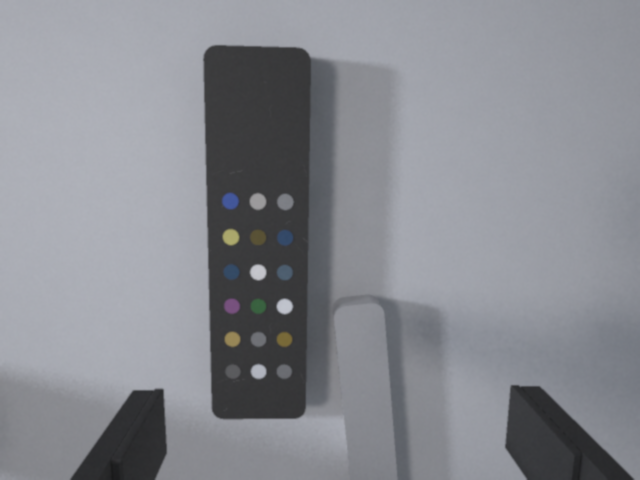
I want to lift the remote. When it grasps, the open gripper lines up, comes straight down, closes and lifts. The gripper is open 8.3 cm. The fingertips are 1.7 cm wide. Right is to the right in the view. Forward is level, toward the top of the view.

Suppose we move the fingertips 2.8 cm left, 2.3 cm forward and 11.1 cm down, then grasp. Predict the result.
It's held firmly, and lifts cleanly.

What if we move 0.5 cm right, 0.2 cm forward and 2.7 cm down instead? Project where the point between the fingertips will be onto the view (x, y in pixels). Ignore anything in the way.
(349, 362)

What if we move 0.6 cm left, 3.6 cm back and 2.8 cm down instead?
(310, 474)
